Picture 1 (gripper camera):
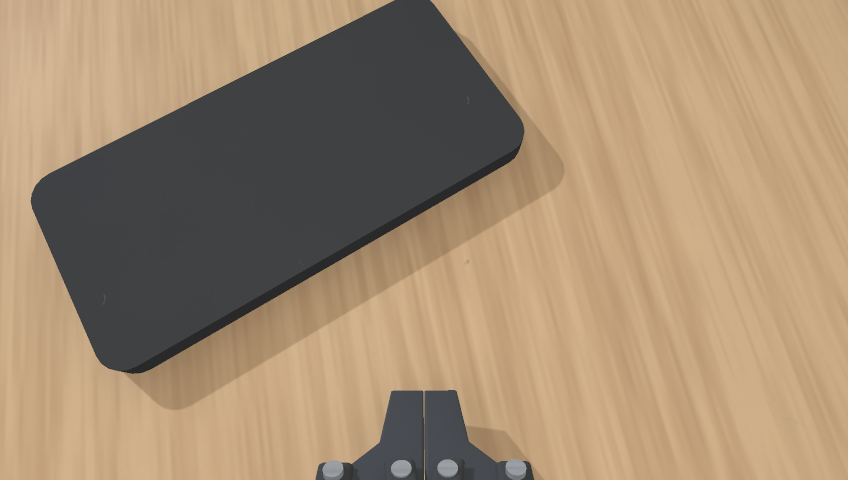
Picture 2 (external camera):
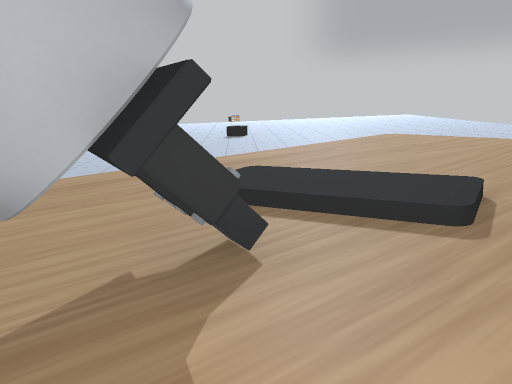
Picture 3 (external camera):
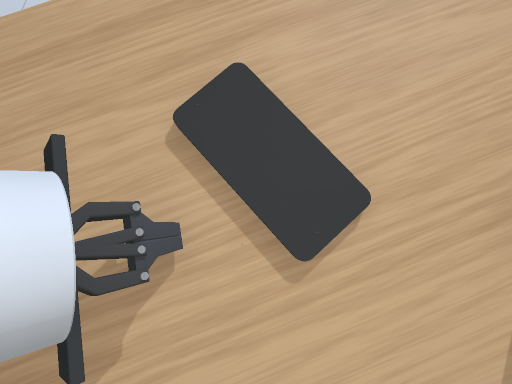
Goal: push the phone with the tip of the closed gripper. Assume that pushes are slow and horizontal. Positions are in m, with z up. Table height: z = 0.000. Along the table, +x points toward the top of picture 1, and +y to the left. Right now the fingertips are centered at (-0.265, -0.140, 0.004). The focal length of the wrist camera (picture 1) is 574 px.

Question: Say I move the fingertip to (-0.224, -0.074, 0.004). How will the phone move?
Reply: It slides, and turns clockwise by about 20° (seen from above).
